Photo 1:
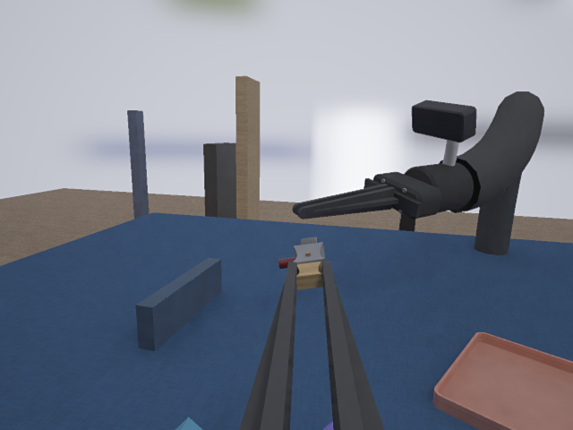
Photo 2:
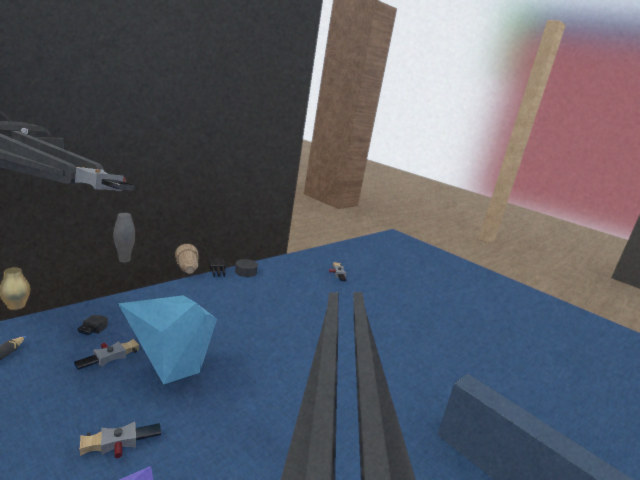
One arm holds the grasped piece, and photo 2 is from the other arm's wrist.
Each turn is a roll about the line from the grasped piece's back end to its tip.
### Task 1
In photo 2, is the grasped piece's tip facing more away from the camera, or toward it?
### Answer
Toward
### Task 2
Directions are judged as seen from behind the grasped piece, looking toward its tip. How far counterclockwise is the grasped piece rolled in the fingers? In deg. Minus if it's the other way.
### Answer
8
